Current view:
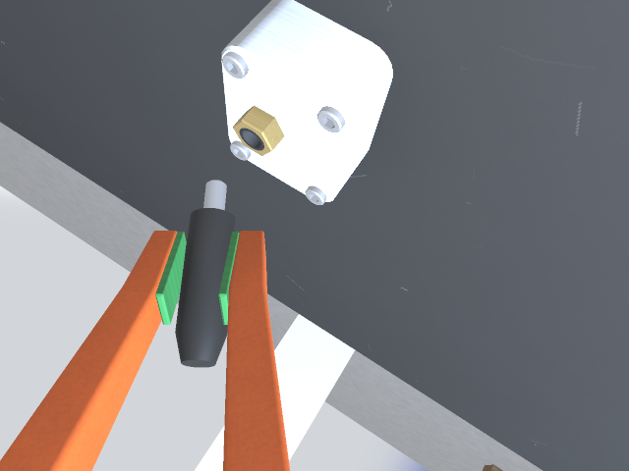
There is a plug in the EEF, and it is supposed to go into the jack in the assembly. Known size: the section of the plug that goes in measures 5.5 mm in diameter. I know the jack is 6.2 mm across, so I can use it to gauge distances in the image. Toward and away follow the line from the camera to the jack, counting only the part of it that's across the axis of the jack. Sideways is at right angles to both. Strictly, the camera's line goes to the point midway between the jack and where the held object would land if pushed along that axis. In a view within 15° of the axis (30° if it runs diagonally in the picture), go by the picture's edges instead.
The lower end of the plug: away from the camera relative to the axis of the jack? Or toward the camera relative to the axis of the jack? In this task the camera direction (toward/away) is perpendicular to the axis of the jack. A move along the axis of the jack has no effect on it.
away
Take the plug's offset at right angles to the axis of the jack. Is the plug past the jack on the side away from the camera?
Yes
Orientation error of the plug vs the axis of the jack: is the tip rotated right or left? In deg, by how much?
left, 28°
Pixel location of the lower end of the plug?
[216, 183]
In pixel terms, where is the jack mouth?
[251, 139]
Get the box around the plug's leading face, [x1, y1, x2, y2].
[209, 179, 223, 186]
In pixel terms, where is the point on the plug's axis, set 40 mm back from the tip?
[202, 327]
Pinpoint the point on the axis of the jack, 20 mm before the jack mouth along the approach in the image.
[206, 192]
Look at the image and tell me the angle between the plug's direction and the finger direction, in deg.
26°
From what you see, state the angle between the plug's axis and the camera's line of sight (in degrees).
58°
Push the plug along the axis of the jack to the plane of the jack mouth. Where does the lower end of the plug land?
[246, 147]
